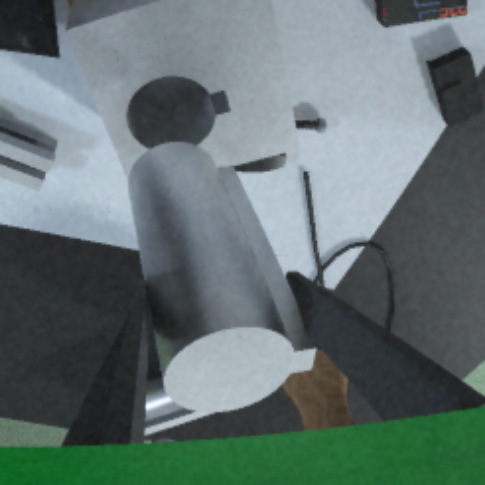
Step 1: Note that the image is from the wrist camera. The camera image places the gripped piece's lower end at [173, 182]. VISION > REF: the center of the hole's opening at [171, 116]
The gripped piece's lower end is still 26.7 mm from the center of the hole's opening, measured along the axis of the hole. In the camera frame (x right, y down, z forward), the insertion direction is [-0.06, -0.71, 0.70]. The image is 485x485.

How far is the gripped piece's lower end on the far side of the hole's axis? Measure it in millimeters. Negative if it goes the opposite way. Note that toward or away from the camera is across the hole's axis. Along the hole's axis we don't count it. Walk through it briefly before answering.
Tip at [173, 182], hole at [171, 116]
Gap along the axis ≈ 26.7 mm
Pushed straight in, it lands at [168, 145]
Its miss has a component of 28.2 px further from the camera
Scale that way ≈ 2.08 px/mm
Offset = 28.2 / 2.08 = 13.6 mm
=> 13.6

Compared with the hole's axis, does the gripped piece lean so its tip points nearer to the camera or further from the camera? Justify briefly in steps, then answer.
If it were straight, the gripped piece would be seen about 36° from end-on
It's seen about 34° from end-on
Its tail end leans 36 - 34 = 2° nearer to the camera, so its tip points further from the camera
=> further

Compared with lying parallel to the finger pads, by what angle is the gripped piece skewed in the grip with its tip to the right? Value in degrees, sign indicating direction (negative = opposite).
-6

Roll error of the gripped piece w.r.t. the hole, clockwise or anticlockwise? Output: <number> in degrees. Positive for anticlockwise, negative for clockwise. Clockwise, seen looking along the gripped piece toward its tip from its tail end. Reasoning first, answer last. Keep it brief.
Across its tip, its midline runs from [120, 188] to [225, 176]
Matched to the hole, that would run from [123, 199] to [224, 165]
So it's rolled about 14° clockwise
=> -14

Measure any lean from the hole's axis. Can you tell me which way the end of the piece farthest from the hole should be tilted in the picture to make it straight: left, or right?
Left

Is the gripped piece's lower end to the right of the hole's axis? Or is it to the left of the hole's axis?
left

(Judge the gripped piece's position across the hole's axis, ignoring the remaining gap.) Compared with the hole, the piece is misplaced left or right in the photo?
Left

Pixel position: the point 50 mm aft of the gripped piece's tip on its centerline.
[199, 268]

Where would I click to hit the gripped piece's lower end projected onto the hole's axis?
[176, 151]
